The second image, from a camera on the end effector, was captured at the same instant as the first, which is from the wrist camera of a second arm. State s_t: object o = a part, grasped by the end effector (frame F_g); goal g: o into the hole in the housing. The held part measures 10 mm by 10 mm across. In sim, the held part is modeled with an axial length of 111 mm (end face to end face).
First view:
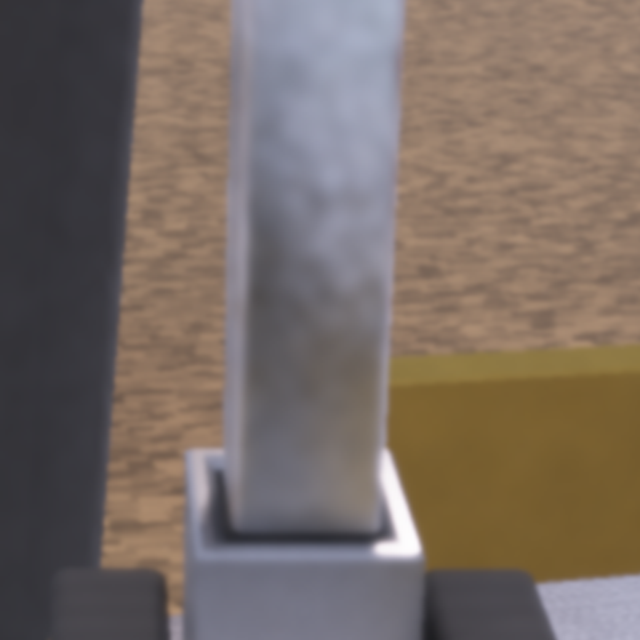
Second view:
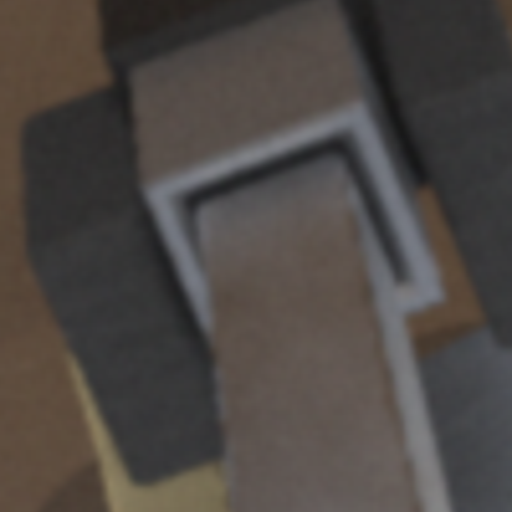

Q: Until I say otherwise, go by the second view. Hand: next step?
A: It's lined up and straight, so slide it straight in.
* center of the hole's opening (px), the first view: (298, 498)
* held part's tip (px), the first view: (299, 495)
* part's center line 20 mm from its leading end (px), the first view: (308, 224)
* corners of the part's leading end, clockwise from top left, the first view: (222, 461), (361, 461), (382, 532), (232, 531)
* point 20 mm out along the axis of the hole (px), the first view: (308, 228)
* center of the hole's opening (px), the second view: (294, 245)
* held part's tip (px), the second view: (295, 246)
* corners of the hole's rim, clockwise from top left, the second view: (182, 202), (344, 139), (406, 287), (245, 348)
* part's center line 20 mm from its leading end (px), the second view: (320, 380)
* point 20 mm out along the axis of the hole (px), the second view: (320, 382)
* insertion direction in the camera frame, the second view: [0.00, -0.31, 0.95]
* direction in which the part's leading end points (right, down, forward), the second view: [0.01, -0.30, 0.95]
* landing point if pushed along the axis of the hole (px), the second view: (295, 245)
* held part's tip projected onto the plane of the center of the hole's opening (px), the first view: (299, 498)
